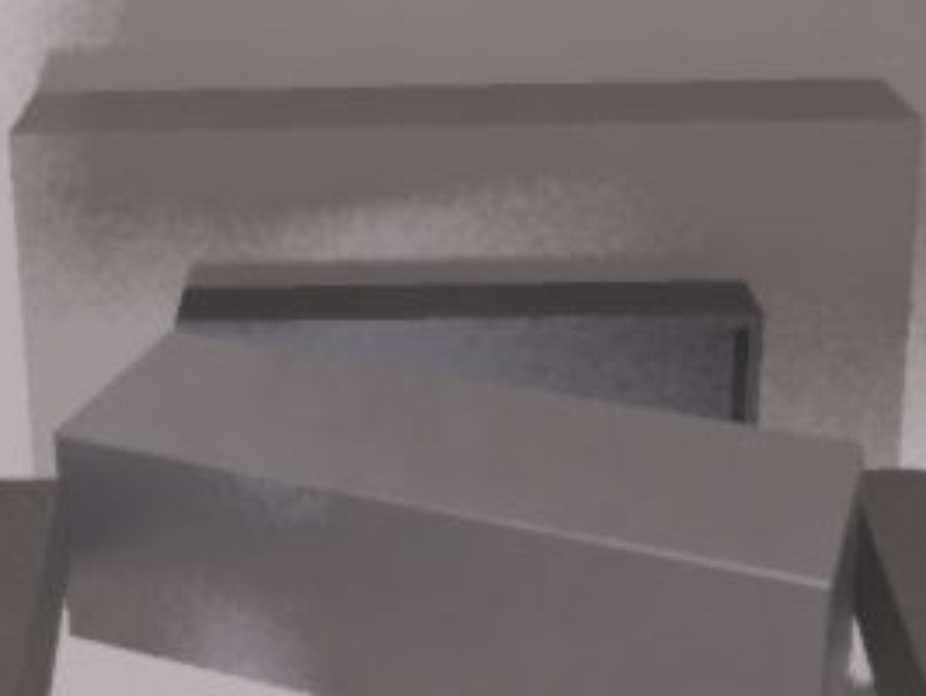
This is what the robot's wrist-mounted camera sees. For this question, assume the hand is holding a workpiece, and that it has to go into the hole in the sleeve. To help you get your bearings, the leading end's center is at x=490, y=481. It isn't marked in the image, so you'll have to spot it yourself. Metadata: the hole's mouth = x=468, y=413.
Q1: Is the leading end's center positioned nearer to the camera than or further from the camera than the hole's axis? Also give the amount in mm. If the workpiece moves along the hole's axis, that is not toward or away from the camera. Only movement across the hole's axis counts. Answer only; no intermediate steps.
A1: Nearer, 14 mm
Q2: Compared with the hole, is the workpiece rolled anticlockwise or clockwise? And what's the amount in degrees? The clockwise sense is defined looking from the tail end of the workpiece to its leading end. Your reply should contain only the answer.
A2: 0 degrees
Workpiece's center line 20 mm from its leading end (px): x=408, y=613
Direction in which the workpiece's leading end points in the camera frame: [0.39, -0.26, 0.88]
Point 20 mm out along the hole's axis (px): x=480, y=508
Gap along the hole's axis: 41 mm
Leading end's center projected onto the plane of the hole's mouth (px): x=463, y=288
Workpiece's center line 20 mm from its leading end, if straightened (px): x=511, y=620
